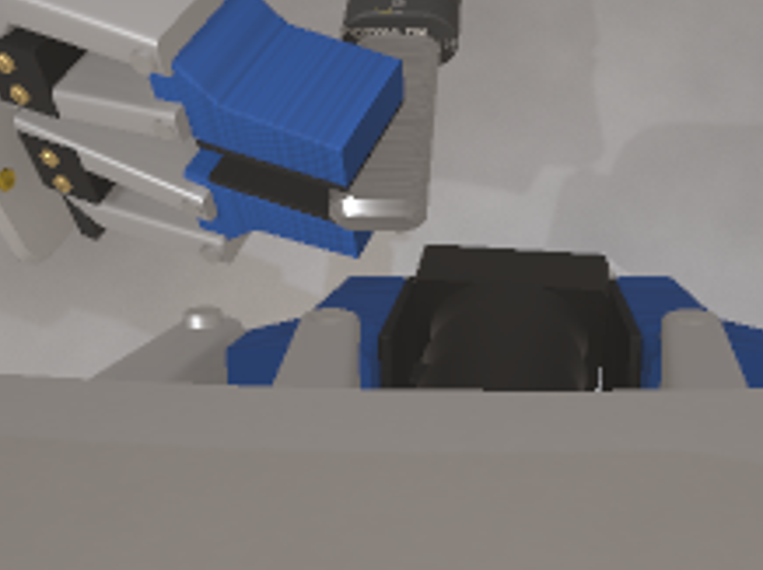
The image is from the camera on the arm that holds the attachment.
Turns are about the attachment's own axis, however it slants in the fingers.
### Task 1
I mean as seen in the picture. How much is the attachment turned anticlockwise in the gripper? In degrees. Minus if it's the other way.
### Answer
-1
